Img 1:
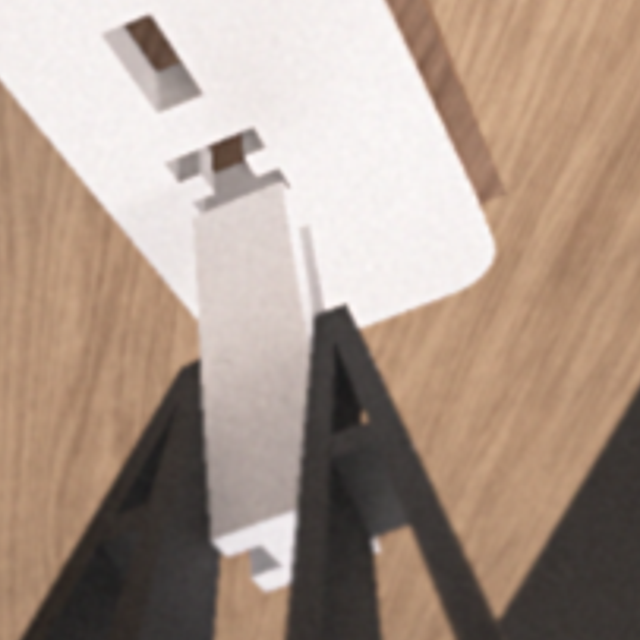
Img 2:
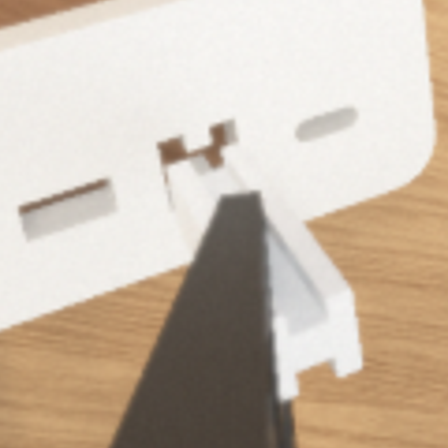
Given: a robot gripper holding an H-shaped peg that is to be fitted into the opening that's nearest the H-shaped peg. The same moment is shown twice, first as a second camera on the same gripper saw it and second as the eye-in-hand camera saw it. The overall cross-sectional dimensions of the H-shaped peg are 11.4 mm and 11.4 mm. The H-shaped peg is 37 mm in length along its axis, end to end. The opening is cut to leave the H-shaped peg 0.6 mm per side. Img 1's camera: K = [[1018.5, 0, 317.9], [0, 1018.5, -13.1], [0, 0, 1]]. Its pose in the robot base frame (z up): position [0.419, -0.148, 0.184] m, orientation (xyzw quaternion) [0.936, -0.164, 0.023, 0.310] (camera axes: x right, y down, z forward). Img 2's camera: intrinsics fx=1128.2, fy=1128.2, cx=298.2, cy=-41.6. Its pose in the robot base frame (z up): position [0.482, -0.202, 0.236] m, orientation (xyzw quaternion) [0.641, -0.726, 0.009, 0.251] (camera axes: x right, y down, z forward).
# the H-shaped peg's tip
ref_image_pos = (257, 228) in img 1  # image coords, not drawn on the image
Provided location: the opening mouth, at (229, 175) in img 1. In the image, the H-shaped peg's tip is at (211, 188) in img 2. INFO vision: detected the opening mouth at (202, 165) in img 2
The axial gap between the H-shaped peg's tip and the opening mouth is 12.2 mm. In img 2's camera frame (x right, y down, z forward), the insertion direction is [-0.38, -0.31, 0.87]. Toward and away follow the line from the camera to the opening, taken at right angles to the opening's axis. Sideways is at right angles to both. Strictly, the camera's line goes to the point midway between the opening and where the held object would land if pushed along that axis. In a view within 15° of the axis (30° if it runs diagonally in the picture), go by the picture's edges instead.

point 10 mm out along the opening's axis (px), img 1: (235, 234)
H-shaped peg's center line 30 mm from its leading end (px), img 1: (288, 471)
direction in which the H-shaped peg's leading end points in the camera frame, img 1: [-0.15, -0.57, 0.81]
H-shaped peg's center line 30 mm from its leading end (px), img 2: (289, 311)
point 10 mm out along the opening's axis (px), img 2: (223, 197)
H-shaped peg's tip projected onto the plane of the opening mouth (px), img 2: (186, 148)
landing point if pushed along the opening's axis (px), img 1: (248, 155)
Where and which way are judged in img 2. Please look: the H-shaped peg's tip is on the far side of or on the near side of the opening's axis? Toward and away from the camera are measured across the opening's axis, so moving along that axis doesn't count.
near side
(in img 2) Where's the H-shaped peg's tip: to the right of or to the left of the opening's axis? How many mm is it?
left, 0.8 mm
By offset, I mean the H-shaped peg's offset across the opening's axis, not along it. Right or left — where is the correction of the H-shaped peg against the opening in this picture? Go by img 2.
Right
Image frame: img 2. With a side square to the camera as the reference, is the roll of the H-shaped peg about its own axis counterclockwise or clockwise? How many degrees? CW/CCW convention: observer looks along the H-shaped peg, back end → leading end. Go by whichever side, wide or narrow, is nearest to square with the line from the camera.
clockwise, 18°
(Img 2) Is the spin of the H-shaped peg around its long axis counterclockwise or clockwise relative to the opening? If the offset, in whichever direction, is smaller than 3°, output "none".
none
